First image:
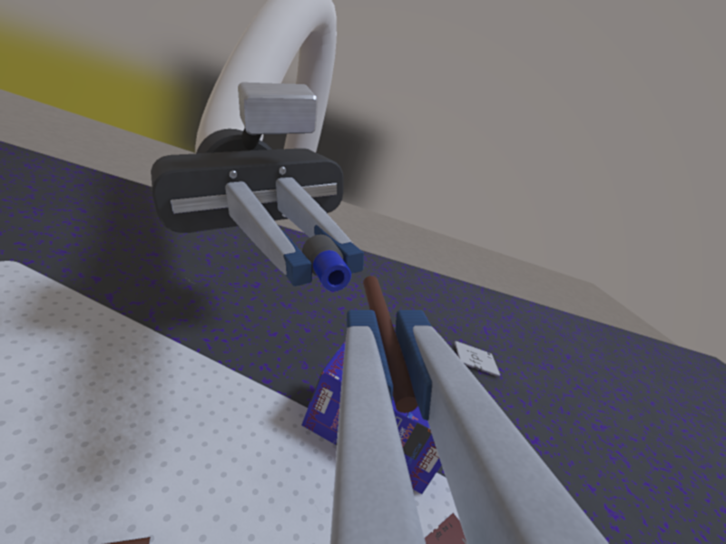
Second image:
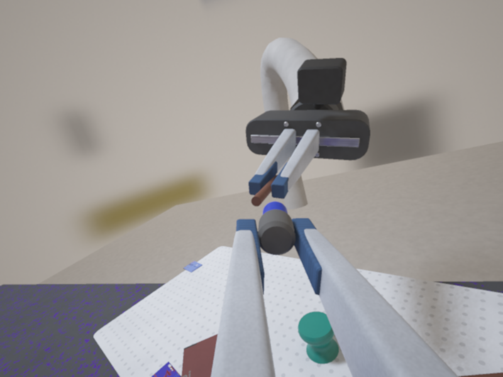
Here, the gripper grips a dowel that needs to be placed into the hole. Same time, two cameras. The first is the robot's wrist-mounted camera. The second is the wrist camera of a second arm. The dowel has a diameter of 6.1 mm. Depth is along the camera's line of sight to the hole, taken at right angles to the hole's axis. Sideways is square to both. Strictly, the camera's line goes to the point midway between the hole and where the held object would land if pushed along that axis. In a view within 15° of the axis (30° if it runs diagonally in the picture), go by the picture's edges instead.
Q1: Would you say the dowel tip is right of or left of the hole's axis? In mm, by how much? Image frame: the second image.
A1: 10.8 mm left

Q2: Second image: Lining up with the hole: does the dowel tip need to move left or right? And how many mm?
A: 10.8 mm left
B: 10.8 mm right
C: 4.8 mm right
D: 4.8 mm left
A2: B

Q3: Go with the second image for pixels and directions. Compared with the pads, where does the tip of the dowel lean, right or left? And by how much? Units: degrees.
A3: 4° right

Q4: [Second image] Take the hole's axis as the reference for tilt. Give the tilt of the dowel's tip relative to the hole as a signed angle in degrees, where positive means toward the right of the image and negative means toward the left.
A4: -13°

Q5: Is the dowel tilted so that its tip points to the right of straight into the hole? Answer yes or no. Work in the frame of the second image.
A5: no
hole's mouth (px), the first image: (336, 278)
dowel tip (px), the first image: (370, 282)
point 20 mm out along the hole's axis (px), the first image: (352, 303)
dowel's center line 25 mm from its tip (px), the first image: (381, 320)
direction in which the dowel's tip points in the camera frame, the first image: [-0.14, -0.49, 0.86]
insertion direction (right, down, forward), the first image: [-0.36, -0.46, 0.81]
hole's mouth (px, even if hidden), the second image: (275, 212)
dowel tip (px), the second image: (256, 201)
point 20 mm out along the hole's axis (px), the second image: (274, 200)
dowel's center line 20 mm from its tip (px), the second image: (264, 192)
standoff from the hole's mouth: 10.8 mm
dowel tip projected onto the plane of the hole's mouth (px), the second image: (255, 208)
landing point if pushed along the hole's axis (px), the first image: (360, 270)
